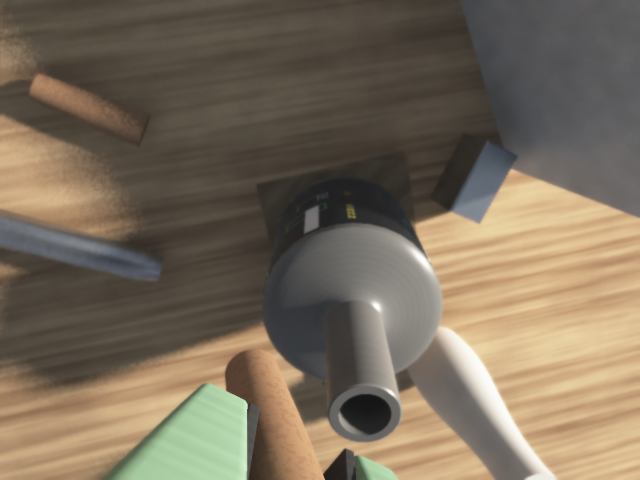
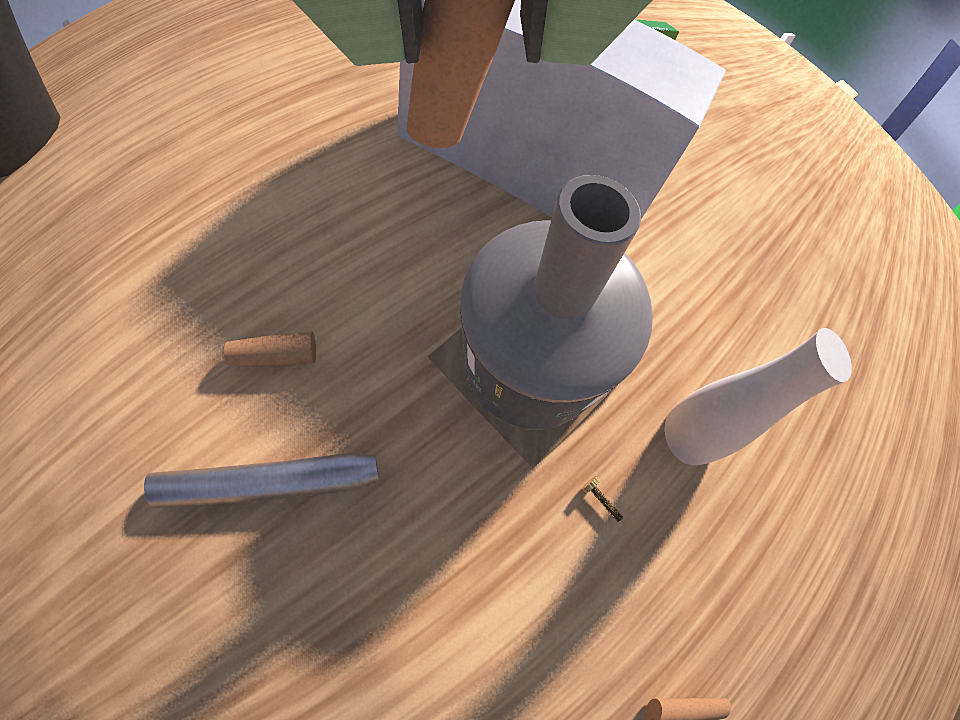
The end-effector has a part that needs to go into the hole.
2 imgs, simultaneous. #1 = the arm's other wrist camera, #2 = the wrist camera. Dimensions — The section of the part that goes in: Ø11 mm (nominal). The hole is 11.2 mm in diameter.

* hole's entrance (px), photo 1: (365, 415)
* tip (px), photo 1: (251, 371)
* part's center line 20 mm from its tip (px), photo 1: (273, 460)
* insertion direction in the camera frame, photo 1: [0.00, -0.38, 0.93]
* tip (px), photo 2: (434, 130)
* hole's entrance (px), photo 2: (600, 206)
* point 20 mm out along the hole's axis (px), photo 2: (631, 129)
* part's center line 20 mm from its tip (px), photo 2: (462, 21)
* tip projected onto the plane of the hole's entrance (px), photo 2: (439, 177)
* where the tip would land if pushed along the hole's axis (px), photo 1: (259, 332)

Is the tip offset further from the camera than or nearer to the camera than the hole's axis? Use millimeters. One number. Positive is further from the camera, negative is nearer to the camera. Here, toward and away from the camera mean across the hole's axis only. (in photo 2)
1.3

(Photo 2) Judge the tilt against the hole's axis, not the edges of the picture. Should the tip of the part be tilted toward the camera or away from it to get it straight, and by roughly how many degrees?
Away from the camera, 10°

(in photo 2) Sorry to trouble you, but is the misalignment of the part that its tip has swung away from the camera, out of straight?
No

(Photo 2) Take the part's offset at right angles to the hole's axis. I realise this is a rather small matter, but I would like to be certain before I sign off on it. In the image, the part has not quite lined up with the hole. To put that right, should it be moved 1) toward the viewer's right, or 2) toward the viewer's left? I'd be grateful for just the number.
1

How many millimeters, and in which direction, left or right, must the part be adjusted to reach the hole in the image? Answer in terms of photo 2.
29.7 mm, right

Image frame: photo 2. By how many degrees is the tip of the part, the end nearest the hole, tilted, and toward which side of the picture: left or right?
13° to the left

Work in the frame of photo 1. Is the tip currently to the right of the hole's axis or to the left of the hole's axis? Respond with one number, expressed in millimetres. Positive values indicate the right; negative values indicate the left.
-21.8
